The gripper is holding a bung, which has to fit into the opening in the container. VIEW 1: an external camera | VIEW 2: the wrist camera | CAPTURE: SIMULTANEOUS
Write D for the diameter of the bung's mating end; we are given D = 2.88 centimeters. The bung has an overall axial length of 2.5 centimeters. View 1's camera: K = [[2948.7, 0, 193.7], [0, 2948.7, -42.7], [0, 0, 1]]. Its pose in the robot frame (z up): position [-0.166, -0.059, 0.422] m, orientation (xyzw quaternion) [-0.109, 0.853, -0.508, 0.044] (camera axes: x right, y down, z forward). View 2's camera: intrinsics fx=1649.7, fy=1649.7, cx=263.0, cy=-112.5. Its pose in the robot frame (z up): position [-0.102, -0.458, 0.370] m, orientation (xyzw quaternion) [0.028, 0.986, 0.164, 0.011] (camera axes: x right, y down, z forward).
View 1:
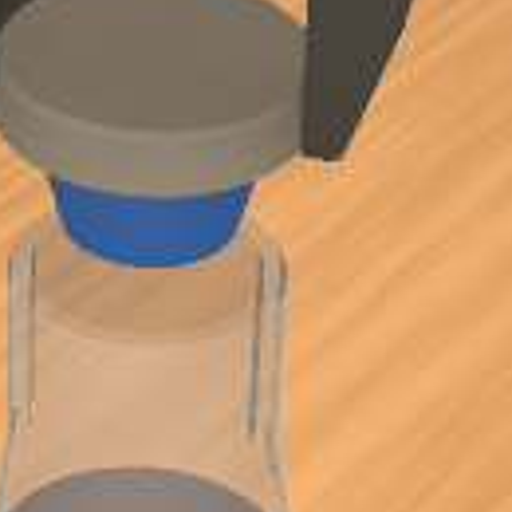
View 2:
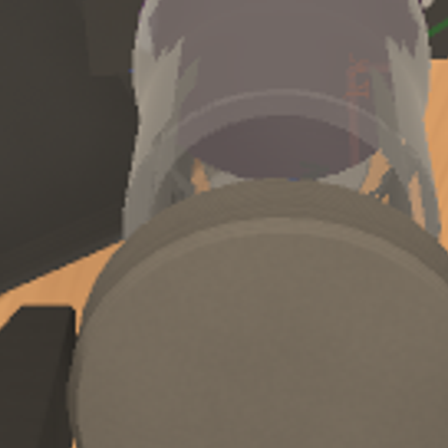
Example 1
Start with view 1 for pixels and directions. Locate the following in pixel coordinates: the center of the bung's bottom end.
(149, 217)
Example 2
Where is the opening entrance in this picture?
(147, 265)
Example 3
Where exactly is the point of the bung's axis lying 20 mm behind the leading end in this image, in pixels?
(154, 81)
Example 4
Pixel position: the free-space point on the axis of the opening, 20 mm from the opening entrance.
(152, 131)
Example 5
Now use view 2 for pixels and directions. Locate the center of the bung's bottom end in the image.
(281, 270)
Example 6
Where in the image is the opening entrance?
(281, 235)
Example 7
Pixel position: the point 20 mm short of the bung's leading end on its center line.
(281, 382)
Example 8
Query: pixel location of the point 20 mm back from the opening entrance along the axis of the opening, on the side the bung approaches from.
(281, 339)
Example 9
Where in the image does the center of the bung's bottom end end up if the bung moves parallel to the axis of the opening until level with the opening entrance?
(281, 235)
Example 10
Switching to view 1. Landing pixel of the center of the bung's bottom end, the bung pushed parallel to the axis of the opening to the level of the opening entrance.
(147, 265)
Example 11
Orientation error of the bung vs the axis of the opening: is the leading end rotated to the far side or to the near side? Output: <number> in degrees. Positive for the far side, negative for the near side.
0
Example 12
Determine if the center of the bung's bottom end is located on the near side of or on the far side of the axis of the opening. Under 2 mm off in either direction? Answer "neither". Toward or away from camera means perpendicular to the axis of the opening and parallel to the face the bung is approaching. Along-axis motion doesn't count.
neither
